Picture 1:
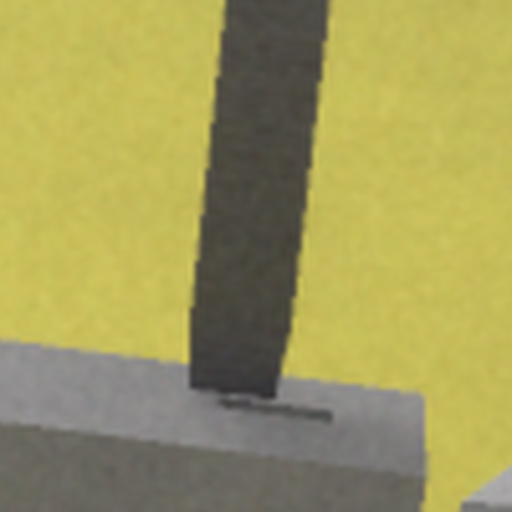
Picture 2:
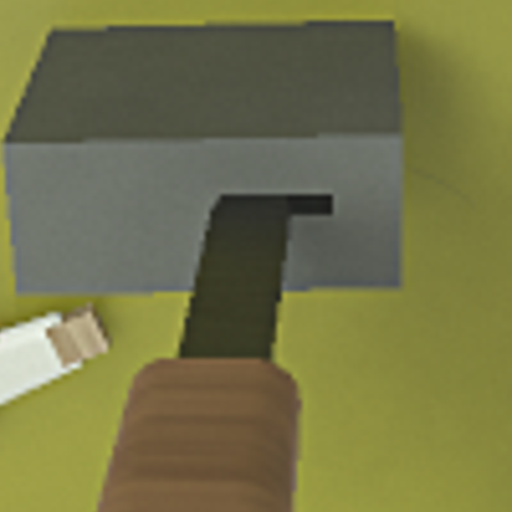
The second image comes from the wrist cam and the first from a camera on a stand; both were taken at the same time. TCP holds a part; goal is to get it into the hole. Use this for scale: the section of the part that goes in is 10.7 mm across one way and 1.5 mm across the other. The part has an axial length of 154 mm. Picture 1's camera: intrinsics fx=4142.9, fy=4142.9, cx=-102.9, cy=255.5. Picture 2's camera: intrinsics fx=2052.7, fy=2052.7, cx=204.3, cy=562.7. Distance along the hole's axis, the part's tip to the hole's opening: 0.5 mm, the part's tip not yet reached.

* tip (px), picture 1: (232, 393)
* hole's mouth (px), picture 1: (274, 409)
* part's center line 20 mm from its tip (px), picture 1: (253, 212)
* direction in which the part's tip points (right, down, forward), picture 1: [-0.08, 0.94, 0.32]
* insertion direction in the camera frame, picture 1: [-0.10, 0.93, 0.36]
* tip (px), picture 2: (253, 197)
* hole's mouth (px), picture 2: (287, 205)
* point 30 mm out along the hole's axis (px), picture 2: (281, 293)
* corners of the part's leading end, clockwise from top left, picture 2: (221, 194), (286, 195), (286, 200), (221, 199)
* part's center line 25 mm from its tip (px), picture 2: (242, 261)
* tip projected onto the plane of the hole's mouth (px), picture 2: (253, 196)
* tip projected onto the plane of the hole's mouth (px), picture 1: (232, 398)

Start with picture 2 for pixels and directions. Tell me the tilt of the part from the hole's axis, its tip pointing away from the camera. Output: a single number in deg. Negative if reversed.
2

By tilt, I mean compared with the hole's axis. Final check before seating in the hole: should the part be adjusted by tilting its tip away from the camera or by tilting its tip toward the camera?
It should be adjusted by tilting its tip 2° toward the camera.

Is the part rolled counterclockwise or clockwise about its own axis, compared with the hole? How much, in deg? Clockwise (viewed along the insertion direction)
2° clockwise

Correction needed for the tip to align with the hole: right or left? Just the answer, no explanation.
right

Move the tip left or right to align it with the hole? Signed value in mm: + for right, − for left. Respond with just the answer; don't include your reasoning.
4.7

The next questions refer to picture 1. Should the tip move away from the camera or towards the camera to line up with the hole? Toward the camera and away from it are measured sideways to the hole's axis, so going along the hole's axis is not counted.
towards
